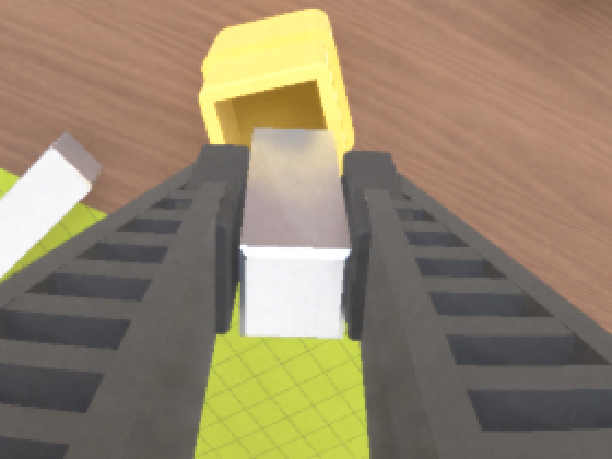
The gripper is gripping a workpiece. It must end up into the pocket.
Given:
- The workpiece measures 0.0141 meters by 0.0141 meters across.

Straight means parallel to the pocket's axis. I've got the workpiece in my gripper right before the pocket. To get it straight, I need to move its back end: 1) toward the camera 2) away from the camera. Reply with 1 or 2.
1
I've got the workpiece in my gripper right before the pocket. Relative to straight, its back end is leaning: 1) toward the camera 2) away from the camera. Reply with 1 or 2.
2
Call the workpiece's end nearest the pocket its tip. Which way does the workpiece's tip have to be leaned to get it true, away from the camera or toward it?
Away
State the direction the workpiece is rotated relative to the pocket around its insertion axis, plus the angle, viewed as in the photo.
clockwise, 15°
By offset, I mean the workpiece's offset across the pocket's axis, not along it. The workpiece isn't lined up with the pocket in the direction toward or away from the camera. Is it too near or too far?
Too far
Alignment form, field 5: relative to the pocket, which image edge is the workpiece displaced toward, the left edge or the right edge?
Right edge
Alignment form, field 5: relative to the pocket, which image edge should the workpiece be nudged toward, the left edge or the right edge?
Left edge
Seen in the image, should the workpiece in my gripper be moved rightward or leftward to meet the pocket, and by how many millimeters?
Leftward, 2.9 mm
